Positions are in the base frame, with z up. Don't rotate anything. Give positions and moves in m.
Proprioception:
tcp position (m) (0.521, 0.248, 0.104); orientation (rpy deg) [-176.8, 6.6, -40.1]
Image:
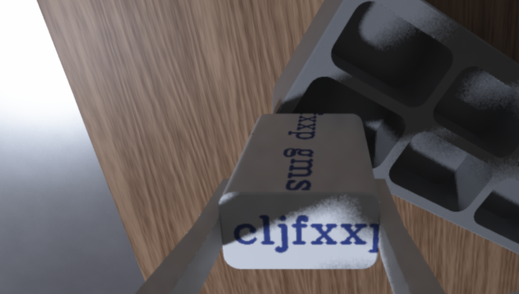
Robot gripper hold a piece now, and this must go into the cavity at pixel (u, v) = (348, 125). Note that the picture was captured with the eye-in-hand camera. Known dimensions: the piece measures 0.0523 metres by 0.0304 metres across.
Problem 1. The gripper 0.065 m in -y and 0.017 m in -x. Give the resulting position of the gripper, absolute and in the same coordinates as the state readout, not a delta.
(0.504, 0.183, 0.104)
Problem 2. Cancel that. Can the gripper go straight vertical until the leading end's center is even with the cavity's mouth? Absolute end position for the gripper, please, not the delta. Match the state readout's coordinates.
(0.521, 0.248, 0.097)
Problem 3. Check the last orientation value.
[-176.8, 6.6, -40.1]
